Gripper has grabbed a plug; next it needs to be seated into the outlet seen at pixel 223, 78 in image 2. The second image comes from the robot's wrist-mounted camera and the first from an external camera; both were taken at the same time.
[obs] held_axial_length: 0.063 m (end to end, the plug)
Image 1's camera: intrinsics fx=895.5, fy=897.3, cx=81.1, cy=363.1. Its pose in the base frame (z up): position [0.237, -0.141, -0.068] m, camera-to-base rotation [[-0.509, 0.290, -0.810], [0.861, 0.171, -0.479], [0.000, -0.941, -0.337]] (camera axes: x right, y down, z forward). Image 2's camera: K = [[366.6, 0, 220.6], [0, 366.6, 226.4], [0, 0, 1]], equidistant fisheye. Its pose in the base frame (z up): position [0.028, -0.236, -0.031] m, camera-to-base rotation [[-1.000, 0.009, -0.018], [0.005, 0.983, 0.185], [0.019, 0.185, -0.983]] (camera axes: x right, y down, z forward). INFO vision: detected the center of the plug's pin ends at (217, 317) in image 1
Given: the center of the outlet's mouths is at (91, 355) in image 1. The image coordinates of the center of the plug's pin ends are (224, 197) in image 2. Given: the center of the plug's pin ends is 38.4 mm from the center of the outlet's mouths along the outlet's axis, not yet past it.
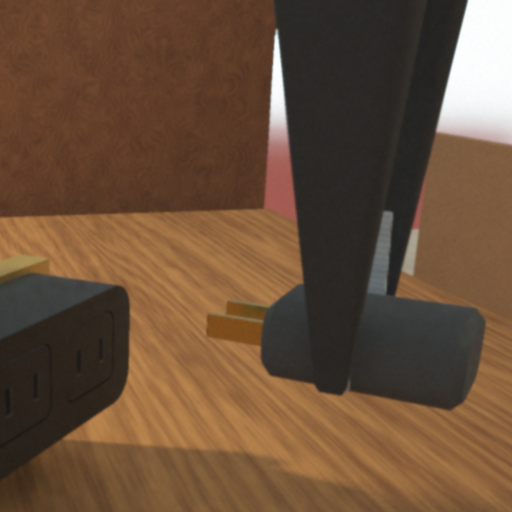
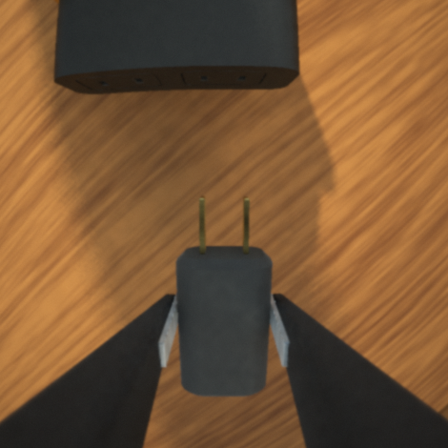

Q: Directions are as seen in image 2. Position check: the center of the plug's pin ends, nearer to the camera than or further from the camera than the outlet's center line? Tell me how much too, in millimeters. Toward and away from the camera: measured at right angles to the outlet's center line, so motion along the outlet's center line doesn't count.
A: 17.5 mm nearer
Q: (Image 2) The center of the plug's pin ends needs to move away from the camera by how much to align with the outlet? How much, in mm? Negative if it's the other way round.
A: 17.5
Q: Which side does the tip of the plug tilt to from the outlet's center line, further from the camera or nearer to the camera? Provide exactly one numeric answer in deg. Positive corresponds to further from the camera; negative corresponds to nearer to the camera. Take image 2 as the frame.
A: 0
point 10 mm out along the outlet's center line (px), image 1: (121, 361)
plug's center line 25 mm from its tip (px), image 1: (310, 333)
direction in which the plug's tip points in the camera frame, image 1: [-0.86, -0.18, 0.48]
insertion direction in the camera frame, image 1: [-0.86, -0.17, 0.48]
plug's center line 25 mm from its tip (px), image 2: (224, 279)
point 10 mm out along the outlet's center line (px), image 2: (223, 107)
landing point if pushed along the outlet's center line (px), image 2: (223, 65)
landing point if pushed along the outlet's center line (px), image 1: (90, 297)
